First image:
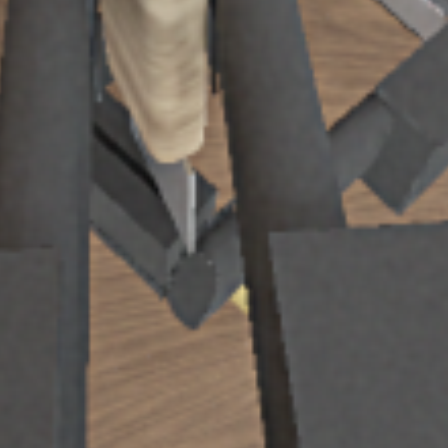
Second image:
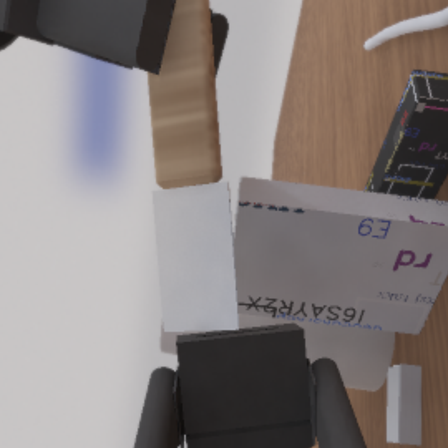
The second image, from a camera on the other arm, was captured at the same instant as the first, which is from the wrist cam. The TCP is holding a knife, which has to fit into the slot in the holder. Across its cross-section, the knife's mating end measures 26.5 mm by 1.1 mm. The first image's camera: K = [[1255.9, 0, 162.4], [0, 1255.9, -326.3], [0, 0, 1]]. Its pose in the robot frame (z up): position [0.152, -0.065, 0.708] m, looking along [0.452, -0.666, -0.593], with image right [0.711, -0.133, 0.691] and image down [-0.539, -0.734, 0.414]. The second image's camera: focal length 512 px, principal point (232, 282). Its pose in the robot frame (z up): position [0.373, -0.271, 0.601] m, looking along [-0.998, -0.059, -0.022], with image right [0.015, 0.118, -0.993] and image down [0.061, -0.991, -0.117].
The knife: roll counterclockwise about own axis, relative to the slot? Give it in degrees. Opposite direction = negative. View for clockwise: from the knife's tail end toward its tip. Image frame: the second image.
-23
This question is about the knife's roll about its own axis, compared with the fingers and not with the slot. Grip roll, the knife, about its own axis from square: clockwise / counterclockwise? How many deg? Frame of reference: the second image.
counterclockwise, 22 deg
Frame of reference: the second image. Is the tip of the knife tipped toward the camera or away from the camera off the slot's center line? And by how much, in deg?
toward, 1 deg
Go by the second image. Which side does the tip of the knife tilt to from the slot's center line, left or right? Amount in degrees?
left, 1 deg
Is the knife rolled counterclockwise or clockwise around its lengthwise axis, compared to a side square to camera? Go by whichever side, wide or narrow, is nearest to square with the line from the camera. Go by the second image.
clockwise
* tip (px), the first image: (160, 188)
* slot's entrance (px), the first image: (114, 148)
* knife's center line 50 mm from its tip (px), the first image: (155, 93)
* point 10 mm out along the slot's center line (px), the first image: (114, 130)
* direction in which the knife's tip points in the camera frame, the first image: [0.02, 0.63, 0.78]
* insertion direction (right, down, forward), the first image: [-0.02, 0.63, 0.78]
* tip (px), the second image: (200, 330)
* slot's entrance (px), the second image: (238, 332)
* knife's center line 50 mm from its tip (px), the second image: (188, 176)
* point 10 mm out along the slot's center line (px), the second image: (235, 302)
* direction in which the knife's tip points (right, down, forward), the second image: [0.08, 1.00, 0.04]
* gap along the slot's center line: 2 mm
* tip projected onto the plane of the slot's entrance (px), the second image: (201, 336)
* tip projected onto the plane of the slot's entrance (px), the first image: (160, 191)
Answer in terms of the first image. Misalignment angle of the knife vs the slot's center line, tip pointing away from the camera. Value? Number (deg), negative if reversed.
0
